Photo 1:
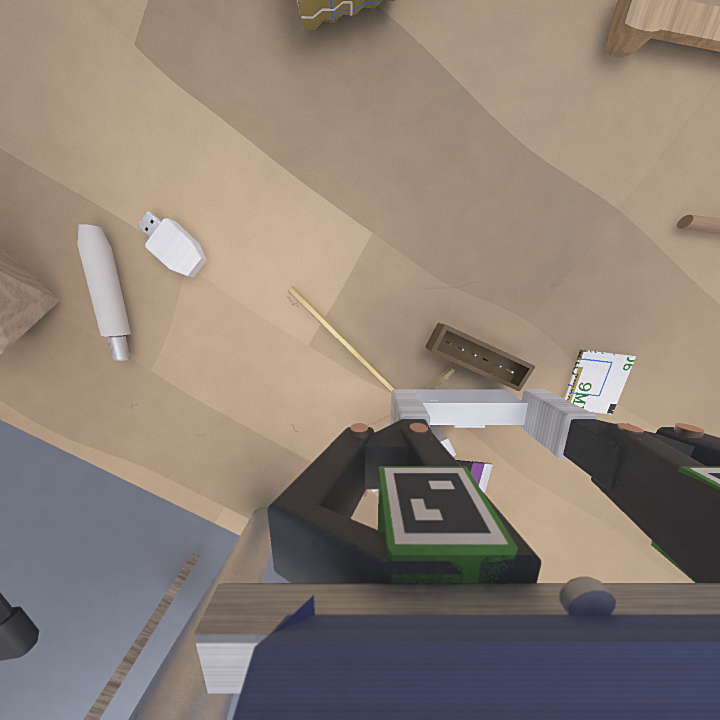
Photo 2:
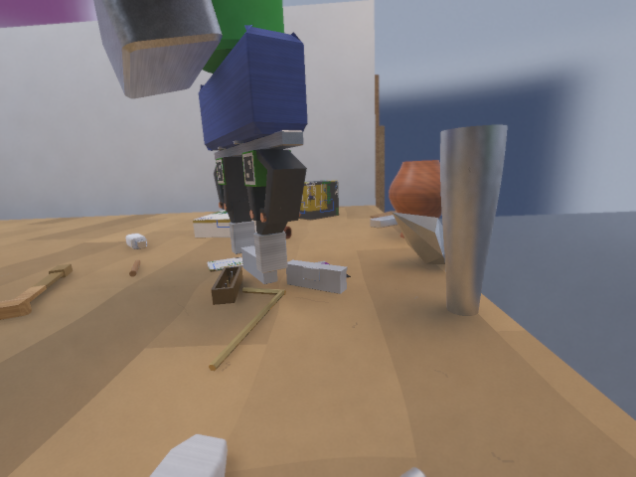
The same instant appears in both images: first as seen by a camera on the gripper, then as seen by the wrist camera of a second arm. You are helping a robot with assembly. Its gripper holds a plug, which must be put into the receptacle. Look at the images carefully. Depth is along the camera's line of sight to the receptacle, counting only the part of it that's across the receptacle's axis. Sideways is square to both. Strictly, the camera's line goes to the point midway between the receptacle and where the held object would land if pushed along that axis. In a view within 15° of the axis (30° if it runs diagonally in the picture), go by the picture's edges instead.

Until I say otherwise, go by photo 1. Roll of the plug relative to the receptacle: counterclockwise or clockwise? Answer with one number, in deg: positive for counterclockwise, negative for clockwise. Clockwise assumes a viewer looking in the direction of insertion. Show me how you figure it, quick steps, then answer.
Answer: Across its leading end, its midline runs from (411, 398) to (502, 398)
Matched to the receptacle, that would run from (416, 381) to (495, 415)
So it's rolled about 24° counterclockwise
Answer: 24
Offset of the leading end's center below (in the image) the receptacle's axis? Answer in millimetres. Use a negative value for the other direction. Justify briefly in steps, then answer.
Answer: Leading end at (456, 398), receptacle at (483, 359)
Gap along the axis ≈ 0.1 mm
Pushed straight in, it lands at (456, 398)
Its miss has a component of 47.8 px down in the image
Scale that way ≈ 2.44 px/mm
Offset = 47.8 / 2.44 = 19.6 mm
Answer: 19.6
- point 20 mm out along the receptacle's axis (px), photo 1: (512, 373)
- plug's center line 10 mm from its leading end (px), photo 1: (466, 408)
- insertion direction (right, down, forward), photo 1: [0.00, -0.25, 0.97]
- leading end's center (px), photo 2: (259, 274)
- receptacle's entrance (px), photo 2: (228, 276)
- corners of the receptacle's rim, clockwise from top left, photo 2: (226, 267), (238, 266), (230, 287), (214, 288)
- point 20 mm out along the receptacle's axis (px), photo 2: (224, 245)
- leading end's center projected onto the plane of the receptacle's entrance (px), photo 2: (259, 274)
